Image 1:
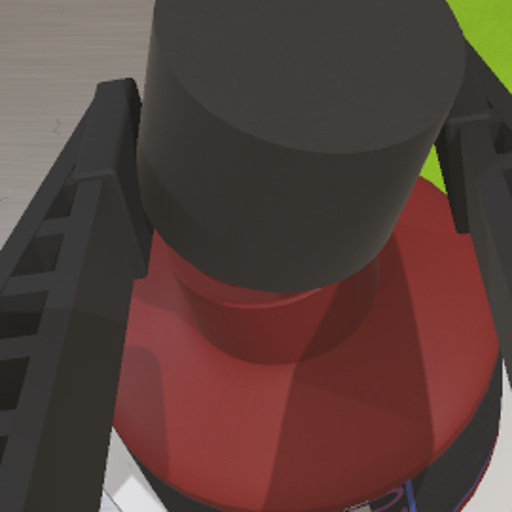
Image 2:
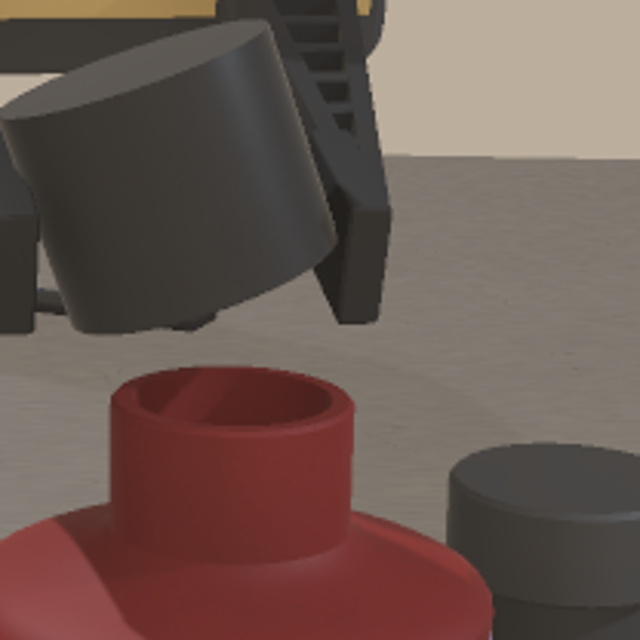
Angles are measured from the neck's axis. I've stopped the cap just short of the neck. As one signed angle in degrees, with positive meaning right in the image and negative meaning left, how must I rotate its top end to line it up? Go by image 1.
-18°
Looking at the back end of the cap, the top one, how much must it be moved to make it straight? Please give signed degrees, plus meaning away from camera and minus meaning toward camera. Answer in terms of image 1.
+6°
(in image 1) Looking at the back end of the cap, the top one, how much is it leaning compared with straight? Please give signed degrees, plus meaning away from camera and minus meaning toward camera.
-6°
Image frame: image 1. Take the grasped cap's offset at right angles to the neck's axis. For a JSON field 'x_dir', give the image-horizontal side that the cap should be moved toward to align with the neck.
left
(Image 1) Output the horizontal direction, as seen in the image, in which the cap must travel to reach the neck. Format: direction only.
left
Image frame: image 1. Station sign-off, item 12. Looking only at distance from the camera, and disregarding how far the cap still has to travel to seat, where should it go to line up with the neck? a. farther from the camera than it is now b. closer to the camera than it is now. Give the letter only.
a
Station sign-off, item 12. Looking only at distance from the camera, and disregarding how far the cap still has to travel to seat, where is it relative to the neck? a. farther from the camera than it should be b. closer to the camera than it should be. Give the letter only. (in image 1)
b
